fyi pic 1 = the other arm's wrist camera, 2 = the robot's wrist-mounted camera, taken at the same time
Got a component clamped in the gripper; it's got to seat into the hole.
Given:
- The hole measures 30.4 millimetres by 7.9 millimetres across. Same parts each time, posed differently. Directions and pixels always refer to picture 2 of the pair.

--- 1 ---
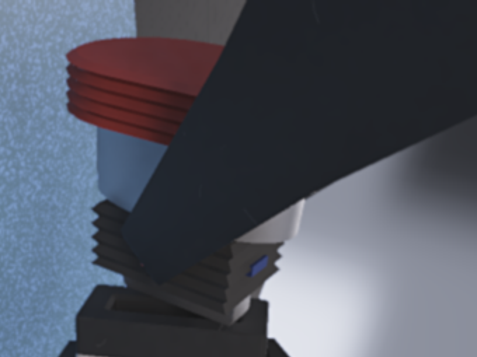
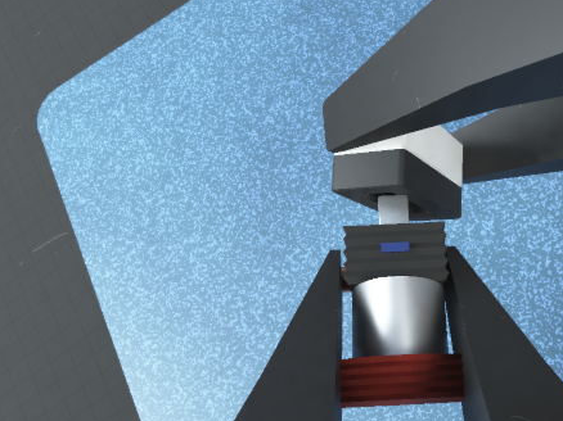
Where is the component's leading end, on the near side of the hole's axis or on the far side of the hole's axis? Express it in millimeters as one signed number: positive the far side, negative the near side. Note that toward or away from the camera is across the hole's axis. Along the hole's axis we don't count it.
-0.8
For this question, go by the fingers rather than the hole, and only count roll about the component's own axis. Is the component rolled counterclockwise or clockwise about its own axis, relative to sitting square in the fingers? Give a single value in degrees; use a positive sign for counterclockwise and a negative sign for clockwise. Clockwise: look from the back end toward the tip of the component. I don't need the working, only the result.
+4
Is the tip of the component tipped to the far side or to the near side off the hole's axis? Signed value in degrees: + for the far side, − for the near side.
+5
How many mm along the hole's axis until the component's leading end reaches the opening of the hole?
1.8 mm

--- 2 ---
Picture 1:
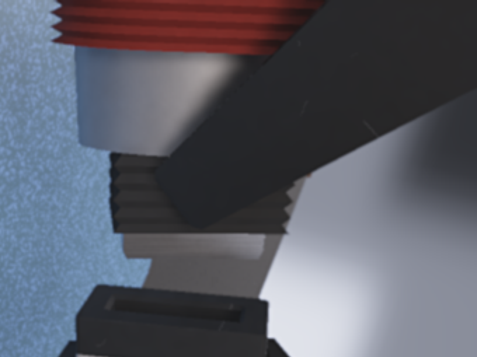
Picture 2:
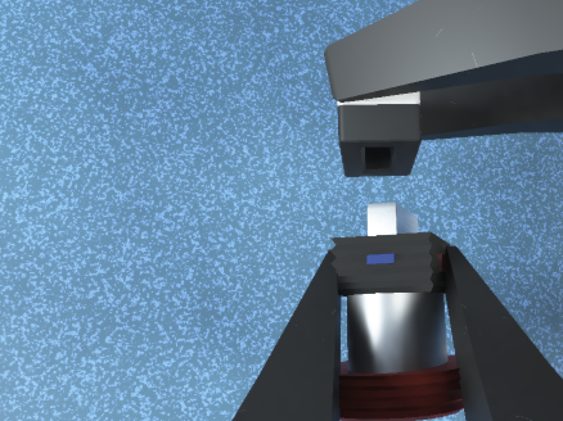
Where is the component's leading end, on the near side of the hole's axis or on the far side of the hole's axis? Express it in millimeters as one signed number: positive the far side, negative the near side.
-3.0
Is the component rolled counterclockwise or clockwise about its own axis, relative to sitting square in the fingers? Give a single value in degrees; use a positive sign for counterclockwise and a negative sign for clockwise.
+15
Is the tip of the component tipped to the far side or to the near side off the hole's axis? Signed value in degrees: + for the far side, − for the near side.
0
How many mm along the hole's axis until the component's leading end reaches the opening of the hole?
15.0 mm

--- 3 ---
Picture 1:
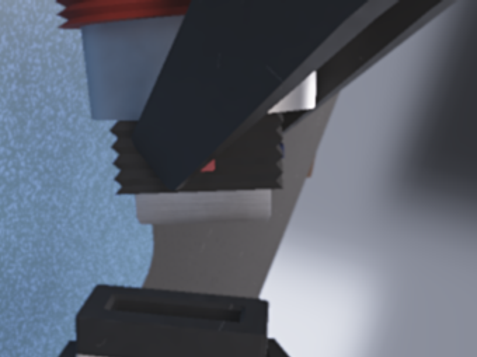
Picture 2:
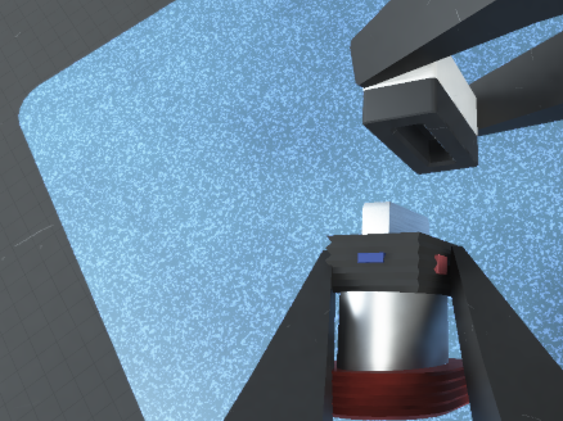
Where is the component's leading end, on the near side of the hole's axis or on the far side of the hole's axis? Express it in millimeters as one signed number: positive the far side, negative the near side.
-2.2
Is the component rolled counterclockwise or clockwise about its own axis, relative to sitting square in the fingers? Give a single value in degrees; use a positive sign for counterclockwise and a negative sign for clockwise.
+25
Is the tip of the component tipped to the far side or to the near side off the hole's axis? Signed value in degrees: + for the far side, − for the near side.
-7
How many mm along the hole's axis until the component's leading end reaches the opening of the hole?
19.7 mm

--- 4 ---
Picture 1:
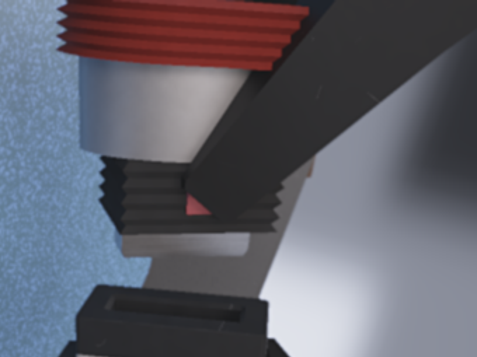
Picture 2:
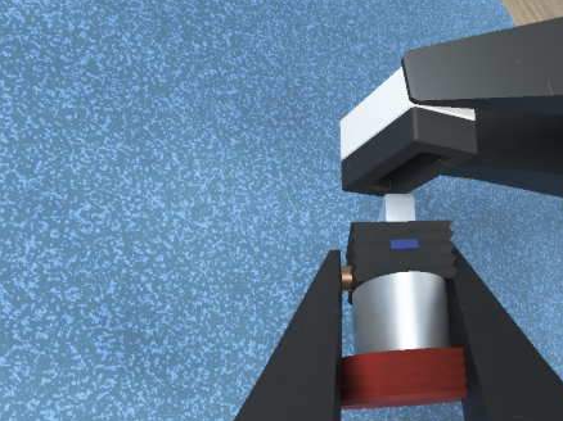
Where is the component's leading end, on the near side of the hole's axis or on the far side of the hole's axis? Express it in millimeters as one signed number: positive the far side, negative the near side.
-2.5
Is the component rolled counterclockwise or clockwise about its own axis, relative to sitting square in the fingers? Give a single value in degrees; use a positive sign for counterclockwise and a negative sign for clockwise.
-5
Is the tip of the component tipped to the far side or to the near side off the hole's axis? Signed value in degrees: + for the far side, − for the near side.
+2
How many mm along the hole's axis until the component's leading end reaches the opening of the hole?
12.3 mm

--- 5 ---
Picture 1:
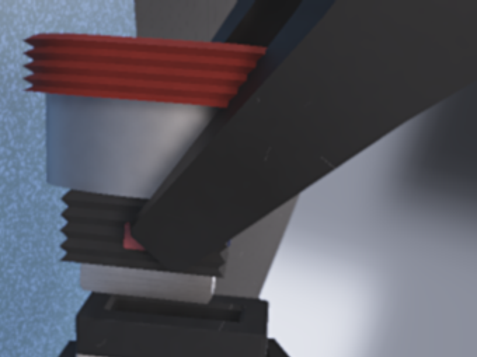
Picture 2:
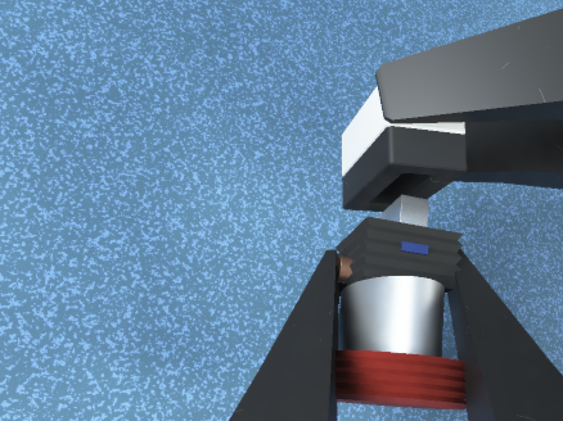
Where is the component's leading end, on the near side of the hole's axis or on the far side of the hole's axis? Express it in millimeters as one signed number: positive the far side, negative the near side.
+6.9
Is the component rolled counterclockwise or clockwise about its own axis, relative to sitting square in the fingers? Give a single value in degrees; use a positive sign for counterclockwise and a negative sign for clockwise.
-16
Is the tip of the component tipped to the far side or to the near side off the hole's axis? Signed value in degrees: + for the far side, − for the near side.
+4
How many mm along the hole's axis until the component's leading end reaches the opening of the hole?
3.8 mm

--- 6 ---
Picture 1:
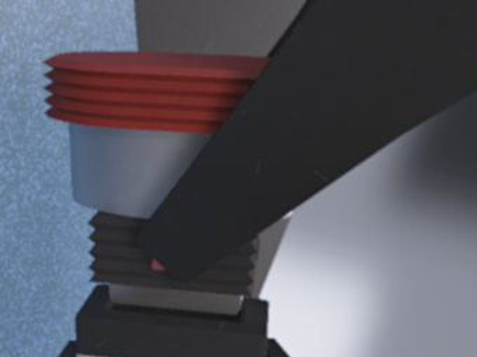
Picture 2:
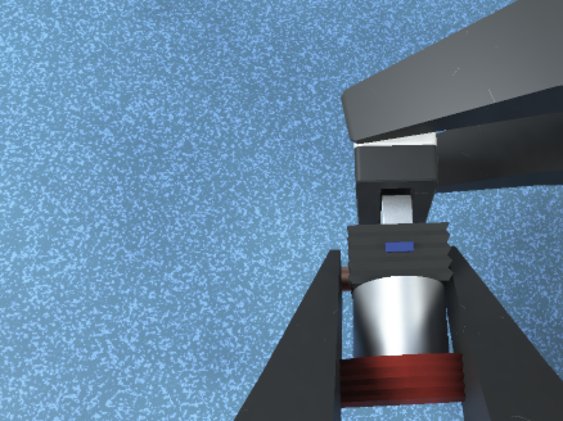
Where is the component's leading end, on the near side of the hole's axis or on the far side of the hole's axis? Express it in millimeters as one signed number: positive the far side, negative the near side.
0.0
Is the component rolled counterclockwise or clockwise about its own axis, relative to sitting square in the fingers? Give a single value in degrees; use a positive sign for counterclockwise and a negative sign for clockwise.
0
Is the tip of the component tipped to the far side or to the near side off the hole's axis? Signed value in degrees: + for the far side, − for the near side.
0
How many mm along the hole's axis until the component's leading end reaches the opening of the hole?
1.3 mm
